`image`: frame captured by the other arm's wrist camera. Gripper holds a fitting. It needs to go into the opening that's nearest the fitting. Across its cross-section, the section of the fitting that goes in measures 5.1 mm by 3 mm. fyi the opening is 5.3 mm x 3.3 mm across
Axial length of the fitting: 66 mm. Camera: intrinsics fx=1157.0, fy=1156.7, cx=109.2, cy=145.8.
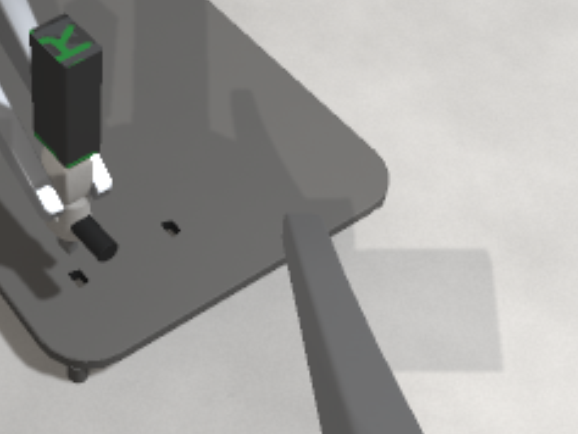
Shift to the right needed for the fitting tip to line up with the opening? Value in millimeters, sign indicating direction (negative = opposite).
2.5

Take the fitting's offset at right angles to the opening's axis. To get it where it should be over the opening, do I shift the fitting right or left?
right

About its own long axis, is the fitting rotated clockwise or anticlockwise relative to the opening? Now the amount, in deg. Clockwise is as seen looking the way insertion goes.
Unclear from this view: somewhere between 18° clockwise and 15° anticlockwise. A closer look or another angle would help.

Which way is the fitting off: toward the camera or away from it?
Away from the camera, 3.6 mm.

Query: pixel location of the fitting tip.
[68, 246]

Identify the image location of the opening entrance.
[79, 278]

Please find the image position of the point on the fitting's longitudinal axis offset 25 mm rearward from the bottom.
[67, 177]

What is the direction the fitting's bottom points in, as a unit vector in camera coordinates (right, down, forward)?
[-0.02, 0.67, 0.74]

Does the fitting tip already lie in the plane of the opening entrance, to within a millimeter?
No

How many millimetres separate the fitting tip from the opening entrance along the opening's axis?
7.9 mm

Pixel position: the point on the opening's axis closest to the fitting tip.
[79, 258]

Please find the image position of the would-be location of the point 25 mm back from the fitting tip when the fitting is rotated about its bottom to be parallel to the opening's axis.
[67, 177]

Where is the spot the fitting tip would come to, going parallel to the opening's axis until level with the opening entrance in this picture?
[68, 265]
